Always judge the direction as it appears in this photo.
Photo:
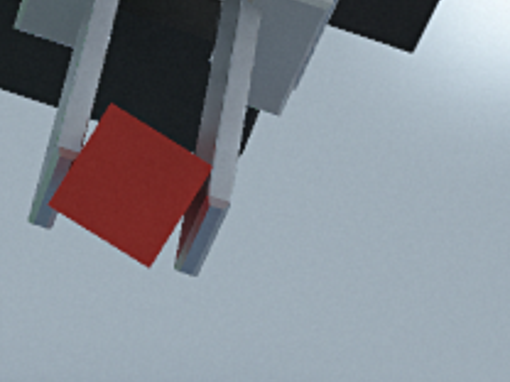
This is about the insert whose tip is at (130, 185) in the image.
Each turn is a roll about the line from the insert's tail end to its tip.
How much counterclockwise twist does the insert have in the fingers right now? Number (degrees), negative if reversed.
-14
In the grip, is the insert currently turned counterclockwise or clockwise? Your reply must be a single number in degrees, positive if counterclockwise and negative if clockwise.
-14
